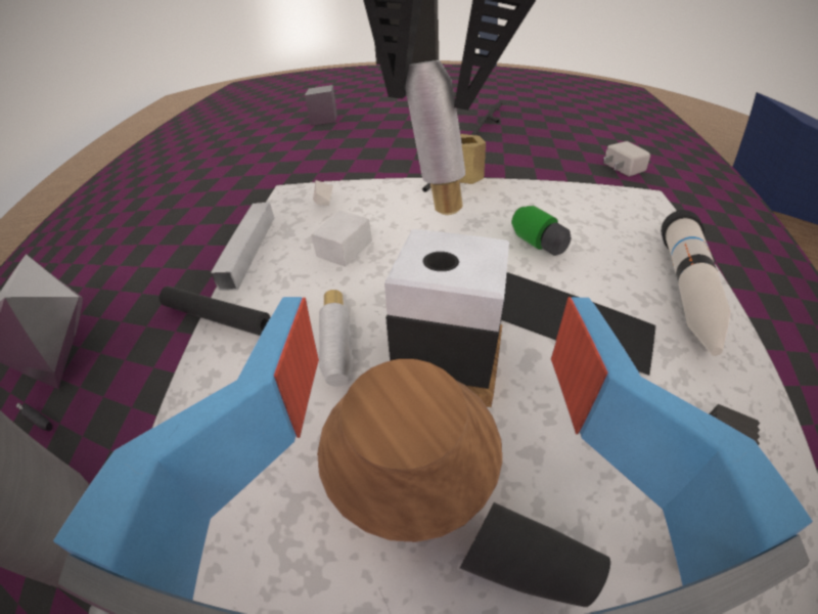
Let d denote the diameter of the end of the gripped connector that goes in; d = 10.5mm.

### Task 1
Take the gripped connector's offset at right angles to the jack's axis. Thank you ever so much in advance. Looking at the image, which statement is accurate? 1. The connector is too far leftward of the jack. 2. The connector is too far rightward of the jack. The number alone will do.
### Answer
2
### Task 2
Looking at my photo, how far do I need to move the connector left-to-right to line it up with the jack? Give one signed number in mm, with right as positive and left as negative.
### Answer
-3 mm
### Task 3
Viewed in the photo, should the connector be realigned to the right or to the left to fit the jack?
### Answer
Left
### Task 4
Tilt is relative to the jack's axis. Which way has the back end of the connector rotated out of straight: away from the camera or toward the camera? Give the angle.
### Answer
Away from the camera, 1.5°
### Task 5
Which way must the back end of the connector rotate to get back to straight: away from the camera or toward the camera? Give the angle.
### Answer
Toward the camera, 1.5°
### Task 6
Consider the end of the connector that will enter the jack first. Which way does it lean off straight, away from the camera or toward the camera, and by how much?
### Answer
Toward the camera, 1.5°
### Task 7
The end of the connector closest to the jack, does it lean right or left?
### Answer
It leans right.
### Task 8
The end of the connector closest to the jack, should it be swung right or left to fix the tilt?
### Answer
It should be swung left.
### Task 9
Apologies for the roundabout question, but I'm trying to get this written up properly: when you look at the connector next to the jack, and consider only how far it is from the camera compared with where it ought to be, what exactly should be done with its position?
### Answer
Move it closer to the camera
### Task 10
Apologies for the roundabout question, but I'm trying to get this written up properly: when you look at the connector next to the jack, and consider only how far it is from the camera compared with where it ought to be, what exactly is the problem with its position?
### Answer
It's too far from the camera
